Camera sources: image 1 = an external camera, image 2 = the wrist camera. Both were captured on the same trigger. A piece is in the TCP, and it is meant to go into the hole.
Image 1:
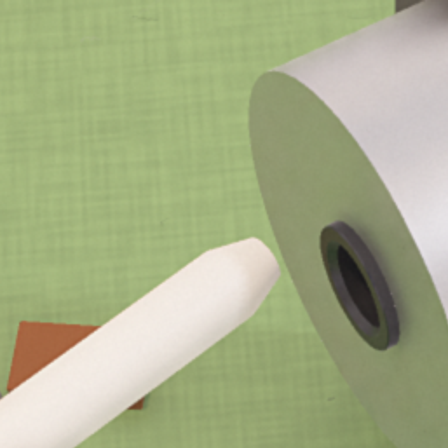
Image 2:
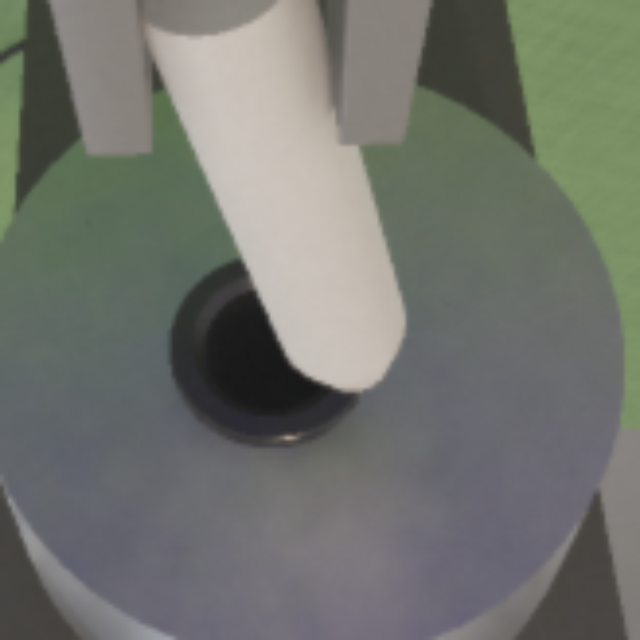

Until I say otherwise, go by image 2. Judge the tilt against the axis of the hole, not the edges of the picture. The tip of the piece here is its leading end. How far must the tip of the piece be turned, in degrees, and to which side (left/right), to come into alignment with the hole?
12 degrees, left

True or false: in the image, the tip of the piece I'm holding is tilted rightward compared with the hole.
True

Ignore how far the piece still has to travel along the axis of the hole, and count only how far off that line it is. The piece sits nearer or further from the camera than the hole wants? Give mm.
Nearer, 10.3 mm.

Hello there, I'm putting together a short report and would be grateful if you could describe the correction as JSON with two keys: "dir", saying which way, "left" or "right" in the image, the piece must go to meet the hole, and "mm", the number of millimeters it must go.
{"dir": "left", "mm": 13.8}

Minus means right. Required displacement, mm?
13.8 mm

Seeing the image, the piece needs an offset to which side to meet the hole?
The left
